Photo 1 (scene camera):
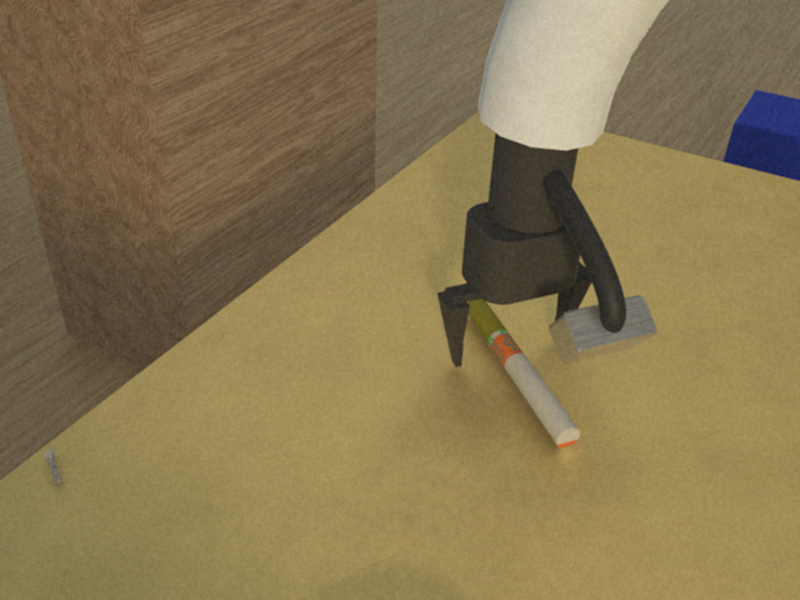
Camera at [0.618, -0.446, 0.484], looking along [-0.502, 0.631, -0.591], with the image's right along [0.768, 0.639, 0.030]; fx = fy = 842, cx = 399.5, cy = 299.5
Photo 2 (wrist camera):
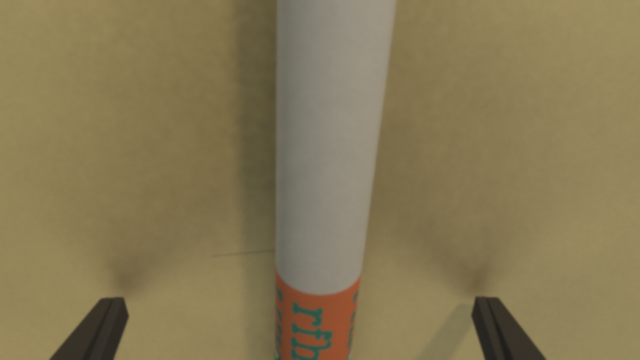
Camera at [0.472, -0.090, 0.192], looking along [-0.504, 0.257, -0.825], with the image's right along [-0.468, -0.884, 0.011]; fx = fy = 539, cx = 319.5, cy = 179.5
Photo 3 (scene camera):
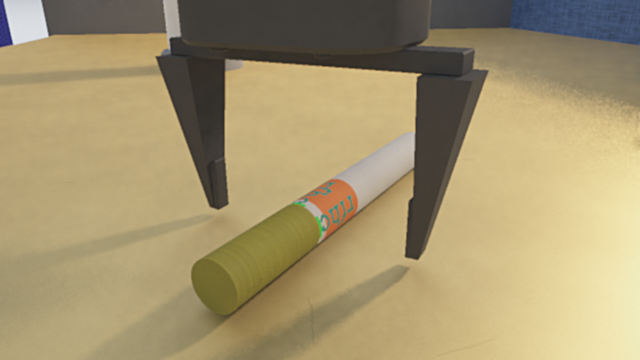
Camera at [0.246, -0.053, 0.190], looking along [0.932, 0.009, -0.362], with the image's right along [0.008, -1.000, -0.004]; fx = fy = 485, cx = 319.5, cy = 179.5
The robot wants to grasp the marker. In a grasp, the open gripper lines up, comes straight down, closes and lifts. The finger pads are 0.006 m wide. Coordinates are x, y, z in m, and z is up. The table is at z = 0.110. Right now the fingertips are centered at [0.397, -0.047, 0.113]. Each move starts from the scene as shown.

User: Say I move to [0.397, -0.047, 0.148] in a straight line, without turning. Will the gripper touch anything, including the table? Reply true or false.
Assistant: false

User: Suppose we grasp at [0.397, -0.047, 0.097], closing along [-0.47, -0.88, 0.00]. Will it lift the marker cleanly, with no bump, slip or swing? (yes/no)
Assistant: no

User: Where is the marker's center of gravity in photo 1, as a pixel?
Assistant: [517, 365]

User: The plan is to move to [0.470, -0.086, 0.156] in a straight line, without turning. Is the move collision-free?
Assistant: Yes.

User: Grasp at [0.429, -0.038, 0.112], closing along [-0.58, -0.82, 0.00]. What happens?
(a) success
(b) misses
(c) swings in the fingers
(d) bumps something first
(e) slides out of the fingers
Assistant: a

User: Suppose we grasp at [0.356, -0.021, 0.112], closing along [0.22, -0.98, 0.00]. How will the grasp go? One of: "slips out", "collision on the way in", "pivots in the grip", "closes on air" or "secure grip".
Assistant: slips out

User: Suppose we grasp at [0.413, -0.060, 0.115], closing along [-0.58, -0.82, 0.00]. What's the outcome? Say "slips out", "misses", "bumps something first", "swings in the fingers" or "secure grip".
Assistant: secure grip

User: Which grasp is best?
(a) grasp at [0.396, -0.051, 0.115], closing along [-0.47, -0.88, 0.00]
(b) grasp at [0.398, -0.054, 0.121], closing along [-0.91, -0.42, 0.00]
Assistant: (a)

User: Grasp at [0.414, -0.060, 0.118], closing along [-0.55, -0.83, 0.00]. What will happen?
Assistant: It's held firmly, and lifts cleanly.

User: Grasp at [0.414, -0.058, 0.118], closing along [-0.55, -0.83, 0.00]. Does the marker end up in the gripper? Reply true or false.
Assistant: true

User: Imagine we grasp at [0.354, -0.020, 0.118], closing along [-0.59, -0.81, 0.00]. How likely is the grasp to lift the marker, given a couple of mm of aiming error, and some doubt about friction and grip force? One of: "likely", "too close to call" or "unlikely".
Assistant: too close to call

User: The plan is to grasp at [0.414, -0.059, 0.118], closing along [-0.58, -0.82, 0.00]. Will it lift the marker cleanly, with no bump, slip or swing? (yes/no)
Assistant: yes
